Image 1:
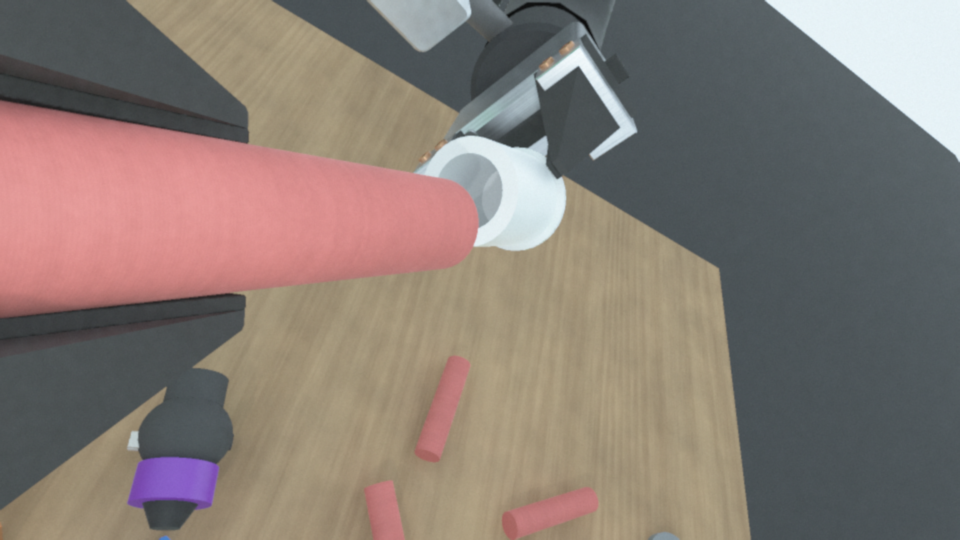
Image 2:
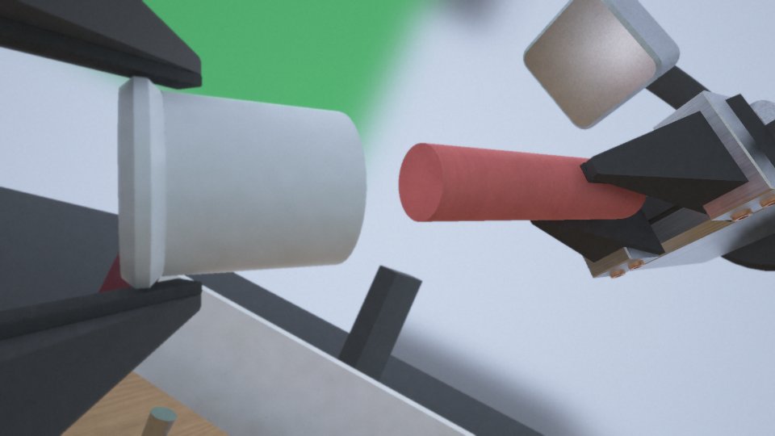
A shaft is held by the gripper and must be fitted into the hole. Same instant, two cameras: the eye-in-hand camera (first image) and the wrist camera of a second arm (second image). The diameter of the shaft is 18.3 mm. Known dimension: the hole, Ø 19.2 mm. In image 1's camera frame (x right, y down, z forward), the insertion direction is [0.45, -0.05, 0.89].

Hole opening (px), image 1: (467, 191)
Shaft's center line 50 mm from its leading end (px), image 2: (562, 188)
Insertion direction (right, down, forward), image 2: [-0.87, 0.01, -0.49]
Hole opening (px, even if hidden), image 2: (332, 189)
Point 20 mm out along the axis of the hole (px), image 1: (424, 184)
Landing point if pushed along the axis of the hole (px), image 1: (494, 226)
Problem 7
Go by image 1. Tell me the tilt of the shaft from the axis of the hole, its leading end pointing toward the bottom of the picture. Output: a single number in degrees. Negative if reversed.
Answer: -1
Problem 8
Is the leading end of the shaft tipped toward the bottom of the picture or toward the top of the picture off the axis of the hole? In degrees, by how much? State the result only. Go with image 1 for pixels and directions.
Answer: Up, 1°
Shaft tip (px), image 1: (438, 223)
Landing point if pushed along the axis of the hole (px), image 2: (311, 178)
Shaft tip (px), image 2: (419, 182)
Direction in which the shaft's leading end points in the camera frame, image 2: [-0.86, 0.01, -0.50]
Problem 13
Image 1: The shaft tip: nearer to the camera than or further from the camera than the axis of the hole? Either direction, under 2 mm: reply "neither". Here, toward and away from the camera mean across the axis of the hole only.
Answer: Nearer
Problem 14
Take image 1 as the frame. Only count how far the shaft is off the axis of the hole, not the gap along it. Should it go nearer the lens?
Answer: No
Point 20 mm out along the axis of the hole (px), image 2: (424, 191)
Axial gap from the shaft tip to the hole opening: 26.2 mm
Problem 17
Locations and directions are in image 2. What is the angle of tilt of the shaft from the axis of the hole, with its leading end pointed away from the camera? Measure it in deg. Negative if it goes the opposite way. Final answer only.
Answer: -1
